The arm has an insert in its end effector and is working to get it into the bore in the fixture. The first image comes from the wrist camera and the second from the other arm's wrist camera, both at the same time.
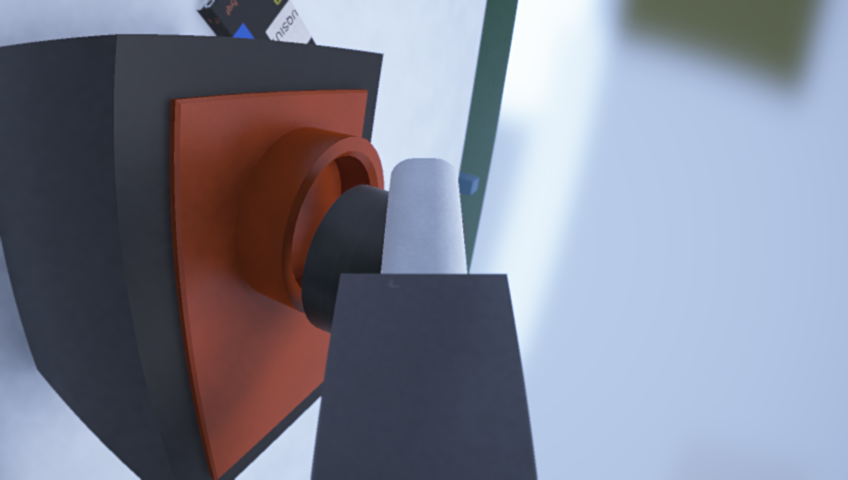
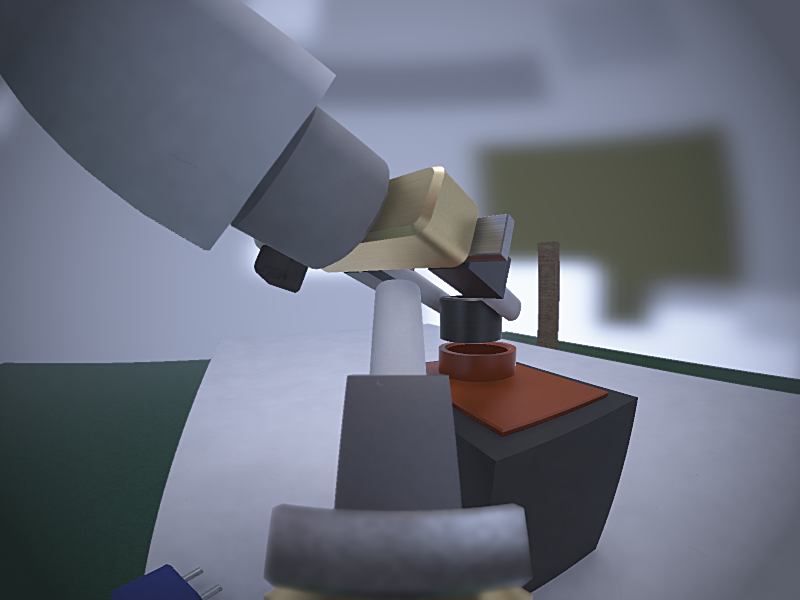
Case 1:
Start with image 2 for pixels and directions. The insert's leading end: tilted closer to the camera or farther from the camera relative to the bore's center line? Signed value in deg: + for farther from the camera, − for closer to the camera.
1
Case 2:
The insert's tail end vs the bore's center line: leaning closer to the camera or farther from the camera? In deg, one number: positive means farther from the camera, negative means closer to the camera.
-1
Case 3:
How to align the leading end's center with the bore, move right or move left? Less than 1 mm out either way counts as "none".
right
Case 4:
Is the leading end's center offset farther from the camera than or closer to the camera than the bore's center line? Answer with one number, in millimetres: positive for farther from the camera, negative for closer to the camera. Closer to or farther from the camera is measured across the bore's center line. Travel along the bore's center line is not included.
-7.7
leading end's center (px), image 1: (347, 258)
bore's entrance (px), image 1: (340, 227)
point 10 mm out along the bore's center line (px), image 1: (371, 238)
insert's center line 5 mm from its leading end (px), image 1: (364, 264)
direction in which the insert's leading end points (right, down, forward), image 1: [-0.90, -0.29, 0.31]
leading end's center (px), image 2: (470, 337)
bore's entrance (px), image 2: (477, 347)
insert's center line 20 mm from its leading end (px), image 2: (471, 304)
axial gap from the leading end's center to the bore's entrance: 7.9 mm
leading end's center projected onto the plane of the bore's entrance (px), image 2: (470, 349)
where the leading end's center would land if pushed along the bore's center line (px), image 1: (322, 249)
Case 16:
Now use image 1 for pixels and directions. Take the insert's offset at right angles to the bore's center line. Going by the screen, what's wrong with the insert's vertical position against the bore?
It's low
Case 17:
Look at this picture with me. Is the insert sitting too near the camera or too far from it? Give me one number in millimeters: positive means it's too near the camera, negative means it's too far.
+5.5 mm
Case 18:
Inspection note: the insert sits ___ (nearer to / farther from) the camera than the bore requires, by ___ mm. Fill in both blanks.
Nearer to, 5.5 mm
